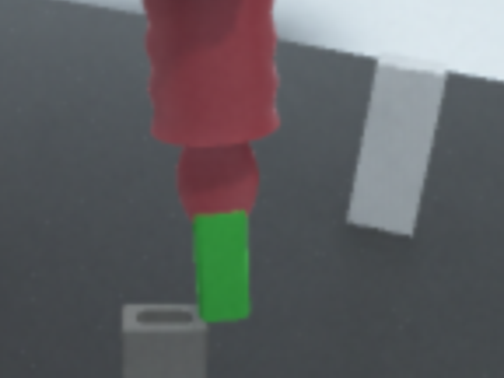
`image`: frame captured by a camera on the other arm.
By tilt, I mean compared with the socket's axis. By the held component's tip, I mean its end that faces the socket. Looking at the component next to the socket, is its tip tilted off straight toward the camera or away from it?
Its tip is tilted off away from the camera.

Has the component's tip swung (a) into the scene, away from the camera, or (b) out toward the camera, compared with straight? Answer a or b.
a

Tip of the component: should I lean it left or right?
Left.

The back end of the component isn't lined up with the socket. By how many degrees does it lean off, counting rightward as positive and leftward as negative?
-3°

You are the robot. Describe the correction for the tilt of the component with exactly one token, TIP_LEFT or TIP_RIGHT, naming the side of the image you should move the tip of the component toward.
TIP_LEFT

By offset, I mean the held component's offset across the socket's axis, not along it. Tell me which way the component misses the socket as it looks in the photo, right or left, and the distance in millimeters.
Right, 7.7 millimeters

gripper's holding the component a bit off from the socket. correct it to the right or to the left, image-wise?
to the left

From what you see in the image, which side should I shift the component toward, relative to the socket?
The left
